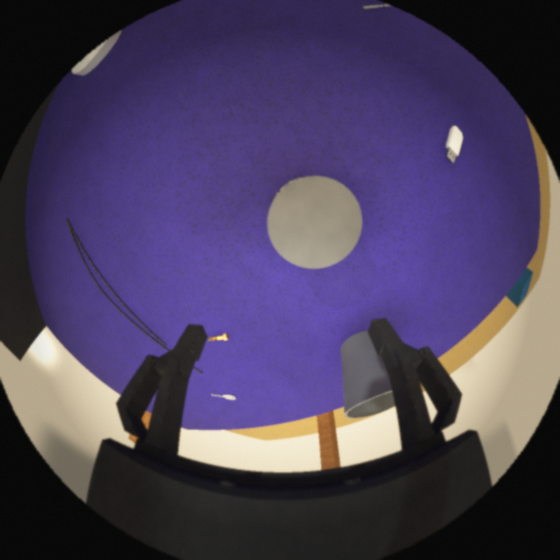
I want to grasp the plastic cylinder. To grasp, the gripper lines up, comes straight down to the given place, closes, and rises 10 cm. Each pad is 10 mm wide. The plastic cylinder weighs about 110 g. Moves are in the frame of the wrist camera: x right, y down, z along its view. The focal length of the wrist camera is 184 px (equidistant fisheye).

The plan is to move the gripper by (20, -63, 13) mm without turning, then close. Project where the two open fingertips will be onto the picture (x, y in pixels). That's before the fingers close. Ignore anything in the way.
(242, 229) and (384, 228)

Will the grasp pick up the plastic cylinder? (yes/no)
no
